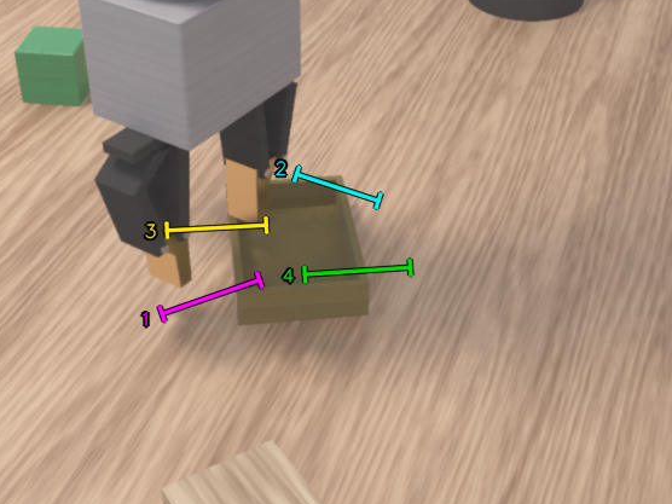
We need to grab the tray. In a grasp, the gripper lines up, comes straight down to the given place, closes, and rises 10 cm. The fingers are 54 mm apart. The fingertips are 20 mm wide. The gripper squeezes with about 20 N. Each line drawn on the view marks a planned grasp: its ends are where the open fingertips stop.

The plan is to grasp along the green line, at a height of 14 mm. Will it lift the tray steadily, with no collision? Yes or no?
Yes
